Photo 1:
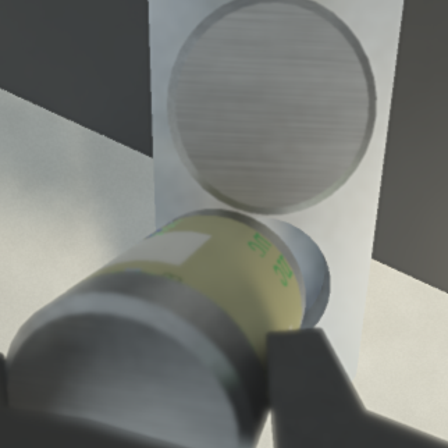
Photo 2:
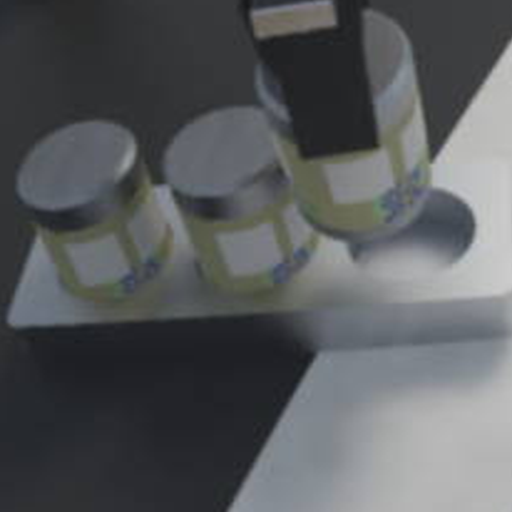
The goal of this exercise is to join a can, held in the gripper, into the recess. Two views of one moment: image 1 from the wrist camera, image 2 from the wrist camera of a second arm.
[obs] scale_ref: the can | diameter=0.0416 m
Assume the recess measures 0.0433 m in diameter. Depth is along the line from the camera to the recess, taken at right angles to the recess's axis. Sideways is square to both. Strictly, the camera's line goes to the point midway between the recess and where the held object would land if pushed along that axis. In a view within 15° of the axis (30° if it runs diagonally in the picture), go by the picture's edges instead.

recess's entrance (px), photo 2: [410, 231]
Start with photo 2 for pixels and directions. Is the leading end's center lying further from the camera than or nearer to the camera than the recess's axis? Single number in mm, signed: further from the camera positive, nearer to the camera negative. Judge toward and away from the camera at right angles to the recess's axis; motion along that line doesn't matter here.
-7.5
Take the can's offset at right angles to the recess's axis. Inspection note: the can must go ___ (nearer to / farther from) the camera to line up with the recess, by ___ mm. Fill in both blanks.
Farther from, 7.5 mm
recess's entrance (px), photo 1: [259, 287]
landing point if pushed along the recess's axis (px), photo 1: [228, 255]
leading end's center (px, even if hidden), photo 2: [363, 187]
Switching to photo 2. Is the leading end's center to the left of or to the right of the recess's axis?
left
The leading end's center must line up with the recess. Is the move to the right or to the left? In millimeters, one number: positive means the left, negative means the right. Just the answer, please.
-11.4
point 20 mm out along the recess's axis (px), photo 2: [401, 184]
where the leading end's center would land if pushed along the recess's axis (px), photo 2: [379, 254]
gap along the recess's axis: 28.6 mm
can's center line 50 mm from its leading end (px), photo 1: [136, 401]
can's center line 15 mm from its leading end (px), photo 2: [355, 156]
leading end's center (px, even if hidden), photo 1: [222, 290]
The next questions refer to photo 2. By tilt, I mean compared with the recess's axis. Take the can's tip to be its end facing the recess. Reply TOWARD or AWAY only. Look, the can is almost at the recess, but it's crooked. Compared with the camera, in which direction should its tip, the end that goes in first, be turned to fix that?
TOWARD
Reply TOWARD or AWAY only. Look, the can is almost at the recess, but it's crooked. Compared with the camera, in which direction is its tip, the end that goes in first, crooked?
AWAY
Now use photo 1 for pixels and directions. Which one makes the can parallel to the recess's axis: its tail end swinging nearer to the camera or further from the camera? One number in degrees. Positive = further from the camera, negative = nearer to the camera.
-2
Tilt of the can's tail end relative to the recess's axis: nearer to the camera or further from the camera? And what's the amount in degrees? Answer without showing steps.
further, 2 degrees
